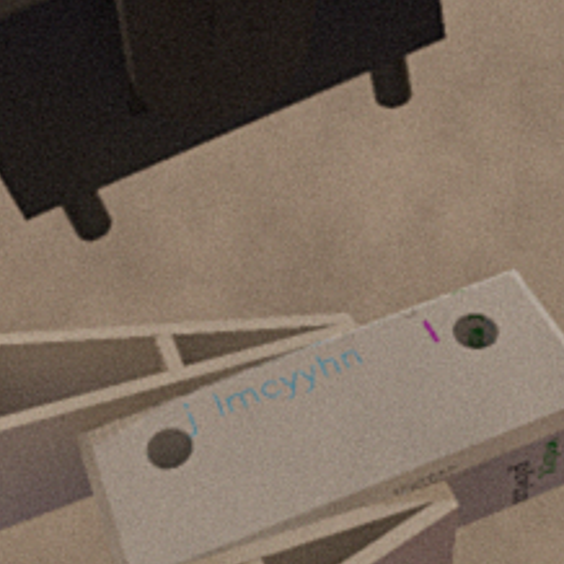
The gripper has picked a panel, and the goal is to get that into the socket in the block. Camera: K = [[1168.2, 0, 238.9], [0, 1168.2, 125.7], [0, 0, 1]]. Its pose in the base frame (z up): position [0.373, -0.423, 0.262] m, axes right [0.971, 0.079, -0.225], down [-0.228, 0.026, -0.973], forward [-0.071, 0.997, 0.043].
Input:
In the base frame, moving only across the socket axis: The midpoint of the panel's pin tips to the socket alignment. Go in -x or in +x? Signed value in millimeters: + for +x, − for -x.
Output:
6
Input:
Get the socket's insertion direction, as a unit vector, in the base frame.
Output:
[-0.09, 0.68, -0.73]
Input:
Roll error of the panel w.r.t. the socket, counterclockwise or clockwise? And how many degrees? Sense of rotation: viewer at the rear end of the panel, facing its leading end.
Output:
0°
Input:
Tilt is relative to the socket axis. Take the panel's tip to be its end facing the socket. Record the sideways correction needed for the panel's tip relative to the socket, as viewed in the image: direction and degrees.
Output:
Left, 6°
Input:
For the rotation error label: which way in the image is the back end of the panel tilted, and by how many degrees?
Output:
Left, 6°
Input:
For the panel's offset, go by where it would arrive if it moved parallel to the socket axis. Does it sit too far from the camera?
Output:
Yes.
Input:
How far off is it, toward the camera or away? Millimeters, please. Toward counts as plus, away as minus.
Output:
-24 mm
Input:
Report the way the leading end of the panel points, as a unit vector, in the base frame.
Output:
[0.01, 0.76, -0.65]
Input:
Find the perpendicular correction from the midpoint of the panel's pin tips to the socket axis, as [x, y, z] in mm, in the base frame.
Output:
[6.0, -16.9, -16.6]
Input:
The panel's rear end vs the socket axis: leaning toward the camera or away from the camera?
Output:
toward
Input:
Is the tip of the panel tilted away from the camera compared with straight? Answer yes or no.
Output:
yes
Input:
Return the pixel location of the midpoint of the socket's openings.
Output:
x=326, y=388
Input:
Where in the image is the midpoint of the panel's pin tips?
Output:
x=245, y=161
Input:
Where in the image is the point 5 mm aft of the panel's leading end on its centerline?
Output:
x=238, y=139
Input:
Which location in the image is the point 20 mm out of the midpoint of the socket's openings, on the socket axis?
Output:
x=313, y=295
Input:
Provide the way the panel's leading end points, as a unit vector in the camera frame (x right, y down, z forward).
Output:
[0.22, 0.65, 0.73]
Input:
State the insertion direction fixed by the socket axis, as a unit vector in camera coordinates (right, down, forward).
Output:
[0.13, 0.74, 0.65]
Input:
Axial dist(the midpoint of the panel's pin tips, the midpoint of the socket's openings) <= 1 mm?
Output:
no
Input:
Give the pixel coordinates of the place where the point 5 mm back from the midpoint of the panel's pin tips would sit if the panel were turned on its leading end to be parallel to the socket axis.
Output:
x=241, y=135
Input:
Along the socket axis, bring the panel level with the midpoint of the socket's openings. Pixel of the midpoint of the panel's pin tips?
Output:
x=264, y=270
